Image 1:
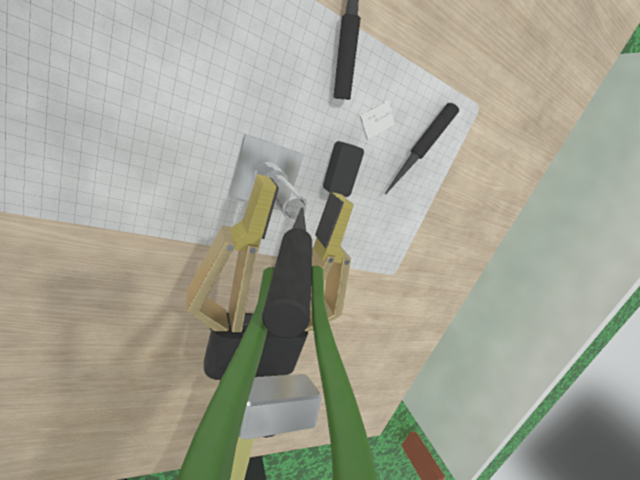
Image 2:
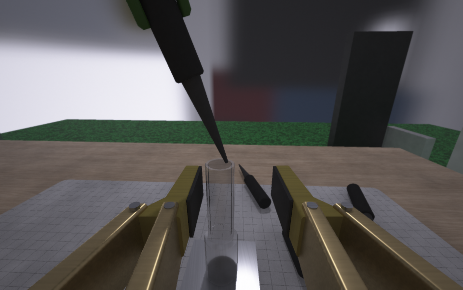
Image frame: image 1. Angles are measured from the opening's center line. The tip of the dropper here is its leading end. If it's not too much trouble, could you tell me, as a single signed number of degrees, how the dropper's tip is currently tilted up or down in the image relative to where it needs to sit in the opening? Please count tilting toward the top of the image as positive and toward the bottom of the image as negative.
-3.4°
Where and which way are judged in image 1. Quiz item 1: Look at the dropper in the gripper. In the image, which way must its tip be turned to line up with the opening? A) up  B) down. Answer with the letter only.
A
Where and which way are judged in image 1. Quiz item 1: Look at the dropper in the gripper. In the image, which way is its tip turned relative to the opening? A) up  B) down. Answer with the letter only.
B
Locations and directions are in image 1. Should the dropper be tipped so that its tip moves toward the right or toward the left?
Its tip should move toward the left.
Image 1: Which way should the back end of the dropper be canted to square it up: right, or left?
It should be canted right.
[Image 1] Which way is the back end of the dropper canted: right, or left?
It's canted left.
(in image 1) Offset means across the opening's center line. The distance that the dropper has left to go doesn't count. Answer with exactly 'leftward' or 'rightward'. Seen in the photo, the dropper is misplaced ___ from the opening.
rightward
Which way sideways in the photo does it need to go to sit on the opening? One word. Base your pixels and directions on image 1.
left
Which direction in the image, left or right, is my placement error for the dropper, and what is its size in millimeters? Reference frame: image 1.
Right, 4.3 mm
